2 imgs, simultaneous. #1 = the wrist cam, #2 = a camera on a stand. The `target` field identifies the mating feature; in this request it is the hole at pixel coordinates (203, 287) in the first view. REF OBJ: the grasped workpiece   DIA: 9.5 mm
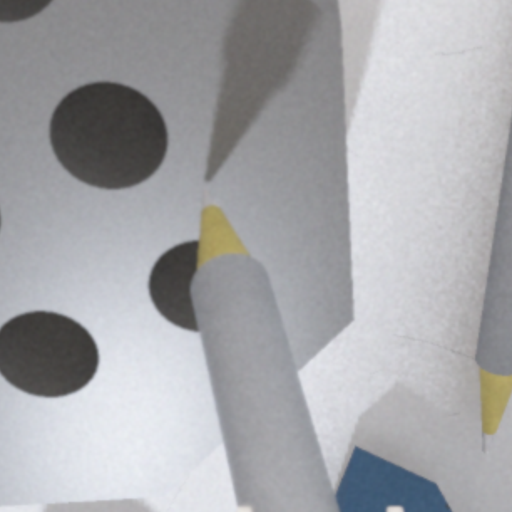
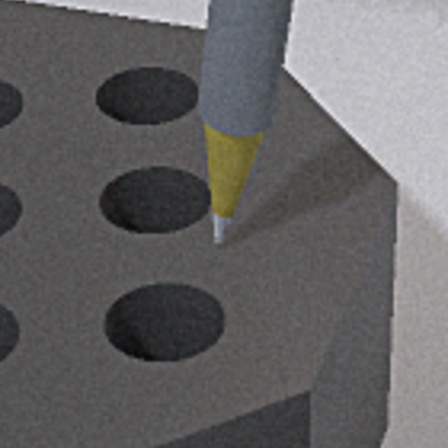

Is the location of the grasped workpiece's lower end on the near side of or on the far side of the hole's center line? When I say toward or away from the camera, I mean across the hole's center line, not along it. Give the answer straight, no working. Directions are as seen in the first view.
Near side
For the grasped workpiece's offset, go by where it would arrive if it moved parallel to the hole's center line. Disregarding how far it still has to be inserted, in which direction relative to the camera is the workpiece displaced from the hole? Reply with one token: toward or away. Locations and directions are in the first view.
toward
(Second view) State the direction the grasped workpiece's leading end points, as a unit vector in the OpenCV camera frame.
[-0.14, 0.63, 0.76]
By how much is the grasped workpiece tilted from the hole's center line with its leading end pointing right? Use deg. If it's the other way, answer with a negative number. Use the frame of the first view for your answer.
-9.7
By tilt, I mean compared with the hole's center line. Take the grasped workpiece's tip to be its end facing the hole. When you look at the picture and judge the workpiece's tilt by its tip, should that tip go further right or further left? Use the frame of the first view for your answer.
The tip should go further right.
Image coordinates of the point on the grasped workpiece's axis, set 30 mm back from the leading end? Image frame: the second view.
(243, 57)
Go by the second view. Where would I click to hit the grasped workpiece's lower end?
(219, 241)
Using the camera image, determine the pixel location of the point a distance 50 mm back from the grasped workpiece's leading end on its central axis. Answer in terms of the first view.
(269, 439)
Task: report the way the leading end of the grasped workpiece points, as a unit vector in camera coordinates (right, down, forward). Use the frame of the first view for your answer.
[-0.20, -0.61, 0.77]
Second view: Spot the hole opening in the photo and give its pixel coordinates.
(165, 321)
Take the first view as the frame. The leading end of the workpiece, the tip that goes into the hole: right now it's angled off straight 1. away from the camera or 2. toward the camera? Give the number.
2
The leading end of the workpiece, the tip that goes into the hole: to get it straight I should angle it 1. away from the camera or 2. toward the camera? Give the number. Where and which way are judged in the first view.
1
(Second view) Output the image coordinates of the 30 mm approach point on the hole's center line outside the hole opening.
(149, 119)
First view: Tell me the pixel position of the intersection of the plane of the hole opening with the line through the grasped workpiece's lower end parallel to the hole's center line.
(206, 187)
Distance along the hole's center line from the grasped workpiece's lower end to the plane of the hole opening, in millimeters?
1.5 mm
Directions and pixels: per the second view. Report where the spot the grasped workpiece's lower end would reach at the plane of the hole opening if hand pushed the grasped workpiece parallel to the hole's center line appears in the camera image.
(219, 250)
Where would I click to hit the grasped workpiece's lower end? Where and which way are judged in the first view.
(206, 192)
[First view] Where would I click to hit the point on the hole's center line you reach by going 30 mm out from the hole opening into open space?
(194, 418)
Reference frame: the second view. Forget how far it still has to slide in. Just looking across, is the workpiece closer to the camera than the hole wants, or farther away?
farther away
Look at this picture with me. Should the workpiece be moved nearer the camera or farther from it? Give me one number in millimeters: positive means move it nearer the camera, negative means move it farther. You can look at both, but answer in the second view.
+13.8 mm
